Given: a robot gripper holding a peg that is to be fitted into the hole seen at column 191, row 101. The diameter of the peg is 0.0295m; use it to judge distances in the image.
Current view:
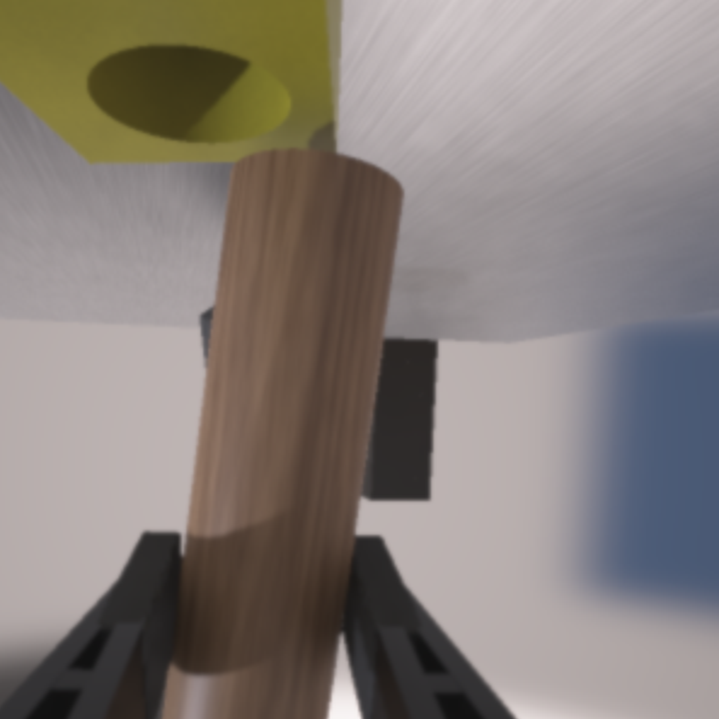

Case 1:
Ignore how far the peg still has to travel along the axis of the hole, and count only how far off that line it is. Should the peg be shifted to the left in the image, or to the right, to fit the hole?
It should be shifted to the left.

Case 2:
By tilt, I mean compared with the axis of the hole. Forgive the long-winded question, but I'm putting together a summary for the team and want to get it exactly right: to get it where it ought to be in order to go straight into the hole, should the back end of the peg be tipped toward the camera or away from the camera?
Away

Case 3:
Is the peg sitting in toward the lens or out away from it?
out

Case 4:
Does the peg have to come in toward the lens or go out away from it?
in

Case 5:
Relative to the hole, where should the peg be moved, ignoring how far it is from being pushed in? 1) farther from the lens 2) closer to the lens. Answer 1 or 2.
2

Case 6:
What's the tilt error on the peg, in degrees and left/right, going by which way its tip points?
6° right

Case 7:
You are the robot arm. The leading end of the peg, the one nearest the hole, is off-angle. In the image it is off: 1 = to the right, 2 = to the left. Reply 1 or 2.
1
